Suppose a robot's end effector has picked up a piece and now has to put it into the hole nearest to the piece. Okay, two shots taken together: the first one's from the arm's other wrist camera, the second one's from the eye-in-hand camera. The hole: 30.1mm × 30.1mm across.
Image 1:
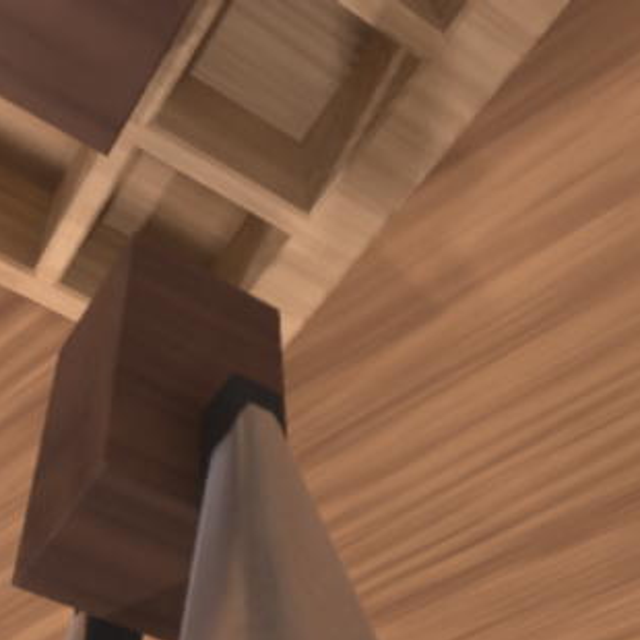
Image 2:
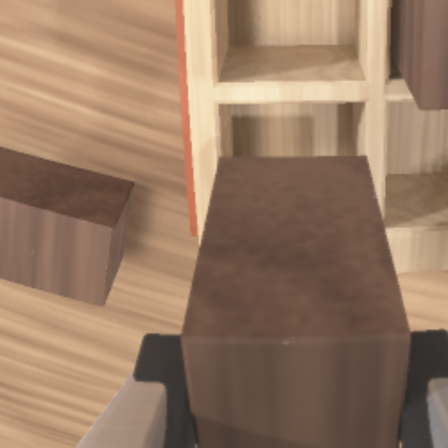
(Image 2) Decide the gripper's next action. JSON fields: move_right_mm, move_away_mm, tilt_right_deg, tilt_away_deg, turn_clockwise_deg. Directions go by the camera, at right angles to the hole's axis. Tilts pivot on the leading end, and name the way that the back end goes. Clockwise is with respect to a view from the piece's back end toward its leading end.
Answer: {"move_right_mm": 0.0, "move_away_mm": 0.0, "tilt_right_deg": 0, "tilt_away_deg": 0, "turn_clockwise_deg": 0}
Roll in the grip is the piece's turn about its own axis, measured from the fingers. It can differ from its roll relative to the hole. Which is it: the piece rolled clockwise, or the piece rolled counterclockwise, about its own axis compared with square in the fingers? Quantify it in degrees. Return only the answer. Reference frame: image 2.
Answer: 0°
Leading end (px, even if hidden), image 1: (167, 329)
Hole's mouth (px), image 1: (172, 261)
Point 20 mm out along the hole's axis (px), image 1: (167, 328)
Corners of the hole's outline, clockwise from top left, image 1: (137, 148), (292, 237), (202, 357), (57, 285)
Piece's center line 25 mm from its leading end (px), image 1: (159, 431)
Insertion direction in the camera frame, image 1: [0.00, -0.71, 0.71]
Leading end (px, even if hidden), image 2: (293, 218)
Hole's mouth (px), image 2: (293, 171)
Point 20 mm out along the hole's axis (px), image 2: (293, 218)
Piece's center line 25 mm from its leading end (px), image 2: (295, 299)
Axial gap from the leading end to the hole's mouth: 20 mm
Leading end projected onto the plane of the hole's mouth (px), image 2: (293, 171)
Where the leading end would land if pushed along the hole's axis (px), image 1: (172, 261)
